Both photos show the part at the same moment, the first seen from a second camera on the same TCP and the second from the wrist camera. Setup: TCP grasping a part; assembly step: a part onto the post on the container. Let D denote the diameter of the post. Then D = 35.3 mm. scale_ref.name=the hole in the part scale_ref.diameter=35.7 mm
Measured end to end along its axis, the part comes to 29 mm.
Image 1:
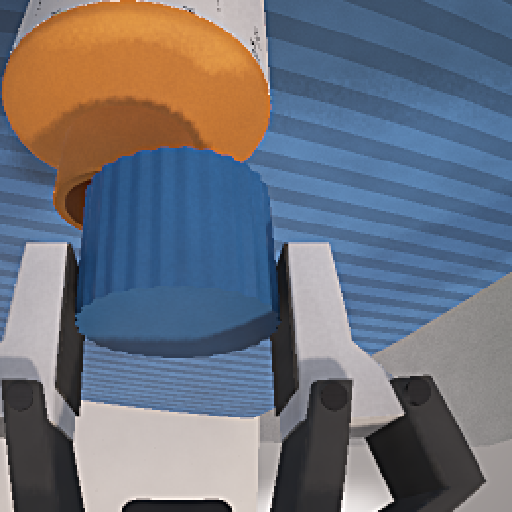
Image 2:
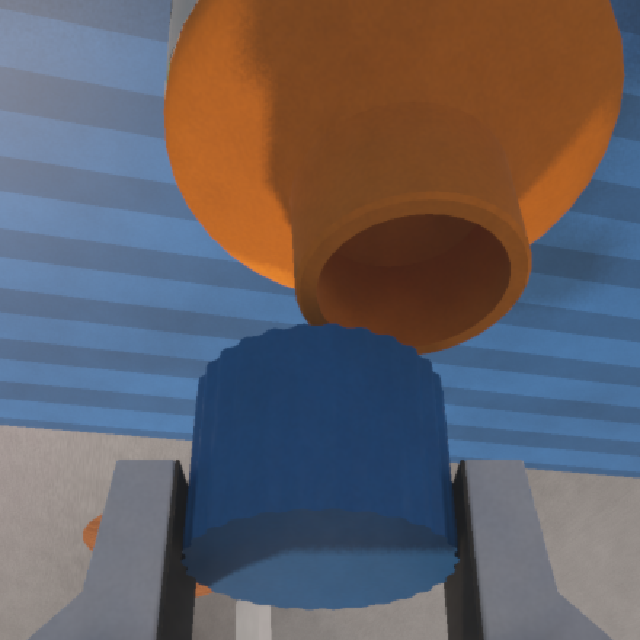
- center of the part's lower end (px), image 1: (177, 203)
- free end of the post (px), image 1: (121, 210)
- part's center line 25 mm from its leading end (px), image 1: (177, 310)
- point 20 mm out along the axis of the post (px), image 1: (113, 282)
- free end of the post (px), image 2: (412, 288)
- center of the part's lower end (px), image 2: (320, 401)
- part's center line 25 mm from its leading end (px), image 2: (320, 543)
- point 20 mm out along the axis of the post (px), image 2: (429, 399)
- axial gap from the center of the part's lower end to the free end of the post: 8 mm
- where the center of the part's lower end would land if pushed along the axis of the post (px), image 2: (317, 361)
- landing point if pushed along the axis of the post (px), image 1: (179, 172)
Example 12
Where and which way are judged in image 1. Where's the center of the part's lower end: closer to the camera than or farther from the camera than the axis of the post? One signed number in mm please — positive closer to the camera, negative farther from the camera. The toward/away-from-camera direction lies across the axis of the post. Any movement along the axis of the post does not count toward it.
18
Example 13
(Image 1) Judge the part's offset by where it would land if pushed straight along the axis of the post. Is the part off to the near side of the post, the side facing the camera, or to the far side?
near
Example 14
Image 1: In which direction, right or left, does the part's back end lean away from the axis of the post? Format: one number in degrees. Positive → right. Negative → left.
3.1
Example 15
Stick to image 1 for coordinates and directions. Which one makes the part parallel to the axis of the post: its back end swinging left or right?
left
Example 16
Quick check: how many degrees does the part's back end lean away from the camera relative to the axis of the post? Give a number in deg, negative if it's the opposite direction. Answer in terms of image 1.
-0.6
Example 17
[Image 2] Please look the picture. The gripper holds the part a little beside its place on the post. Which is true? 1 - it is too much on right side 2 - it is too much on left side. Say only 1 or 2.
2
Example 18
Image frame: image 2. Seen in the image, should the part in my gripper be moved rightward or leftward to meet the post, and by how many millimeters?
Rightward, 16 mm
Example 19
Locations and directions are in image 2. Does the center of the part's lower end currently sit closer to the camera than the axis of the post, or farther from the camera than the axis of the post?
farther
